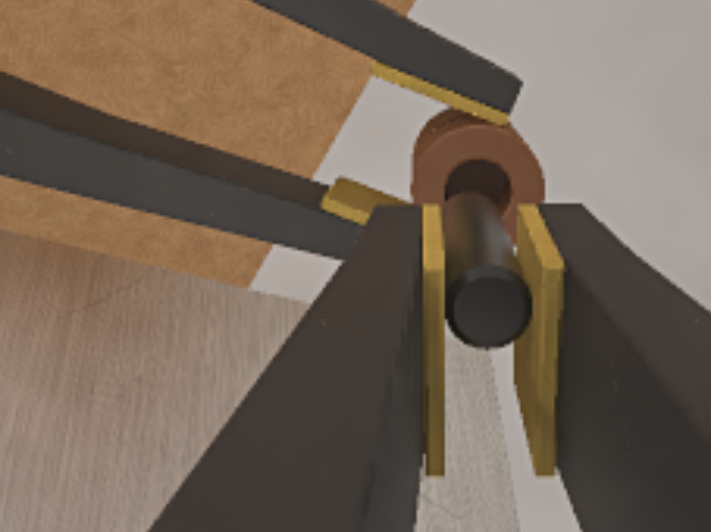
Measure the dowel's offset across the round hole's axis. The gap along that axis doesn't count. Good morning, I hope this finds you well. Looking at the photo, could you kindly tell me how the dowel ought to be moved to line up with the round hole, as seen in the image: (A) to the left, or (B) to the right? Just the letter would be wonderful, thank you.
B
